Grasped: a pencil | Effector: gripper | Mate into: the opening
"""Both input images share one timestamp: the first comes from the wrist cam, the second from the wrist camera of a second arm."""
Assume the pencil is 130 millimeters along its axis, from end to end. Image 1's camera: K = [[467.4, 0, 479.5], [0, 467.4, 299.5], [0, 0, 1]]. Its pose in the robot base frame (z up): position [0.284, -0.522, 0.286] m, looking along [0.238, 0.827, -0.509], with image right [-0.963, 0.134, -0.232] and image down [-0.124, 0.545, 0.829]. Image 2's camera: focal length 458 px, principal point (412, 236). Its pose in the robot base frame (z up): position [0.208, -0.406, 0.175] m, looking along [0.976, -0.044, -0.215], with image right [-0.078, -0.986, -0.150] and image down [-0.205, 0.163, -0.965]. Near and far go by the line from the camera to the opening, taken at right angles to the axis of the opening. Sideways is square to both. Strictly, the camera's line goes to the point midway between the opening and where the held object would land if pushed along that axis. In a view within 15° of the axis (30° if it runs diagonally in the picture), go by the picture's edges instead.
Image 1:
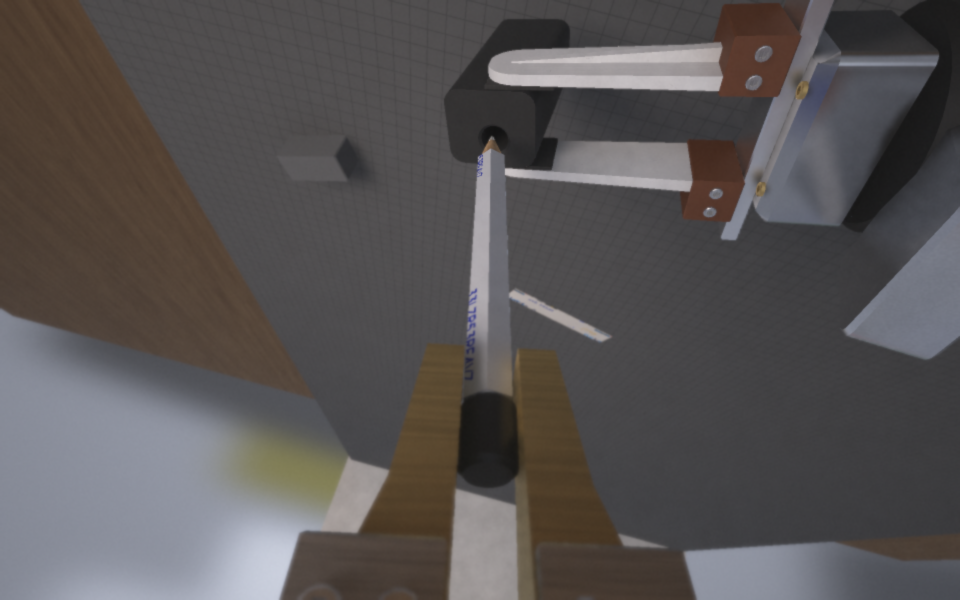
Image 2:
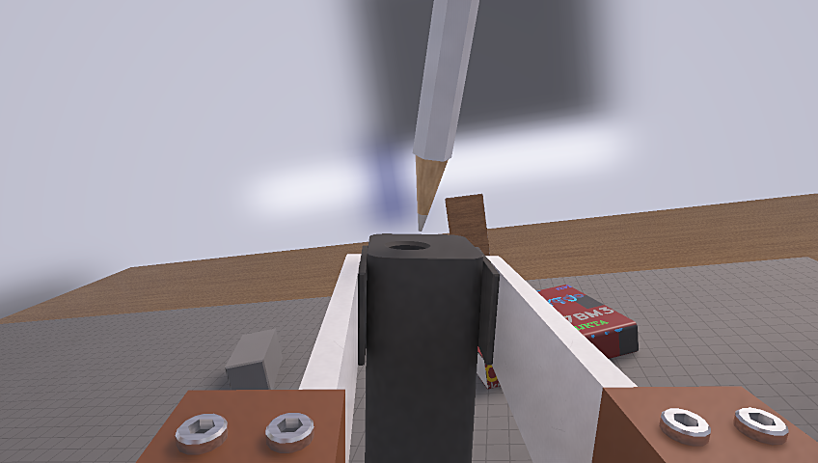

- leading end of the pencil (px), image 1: (492, 137)
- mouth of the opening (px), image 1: (494, 140)
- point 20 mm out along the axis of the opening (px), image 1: (478, 169)
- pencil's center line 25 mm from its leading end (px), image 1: (491, 168)
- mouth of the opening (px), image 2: (407, 245)
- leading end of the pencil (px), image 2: (420, 230)
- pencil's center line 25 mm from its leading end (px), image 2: (434, 137)
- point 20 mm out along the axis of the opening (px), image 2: (409, 169)
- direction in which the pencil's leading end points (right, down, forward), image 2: [-0.14, 0.90, 0.42]
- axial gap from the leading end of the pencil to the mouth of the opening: 4.1 mm
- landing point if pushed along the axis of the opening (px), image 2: (419, 245)
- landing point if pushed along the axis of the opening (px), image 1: (494, 132)
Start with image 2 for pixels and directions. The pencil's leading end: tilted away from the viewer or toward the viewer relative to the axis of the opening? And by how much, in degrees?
15.0 degrees away
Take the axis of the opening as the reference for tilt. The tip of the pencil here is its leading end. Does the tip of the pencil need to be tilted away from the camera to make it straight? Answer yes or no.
no
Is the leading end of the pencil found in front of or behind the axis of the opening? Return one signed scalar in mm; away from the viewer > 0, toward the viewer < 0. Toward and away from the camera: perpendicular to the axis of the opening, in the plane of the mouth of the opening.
-0.3
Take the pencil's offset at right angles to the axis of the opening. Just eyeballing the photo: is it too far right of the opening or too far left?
It's too far right.
